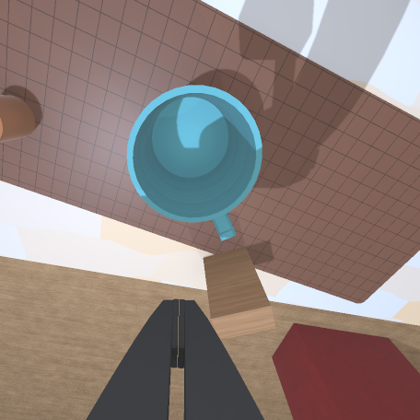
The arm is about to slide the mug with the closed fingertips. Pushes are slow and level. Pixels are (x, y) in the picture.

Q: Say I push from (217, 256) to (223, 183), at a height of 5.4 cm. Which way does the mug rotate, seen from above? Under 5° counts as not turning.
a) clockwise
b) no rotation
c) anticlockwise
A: c
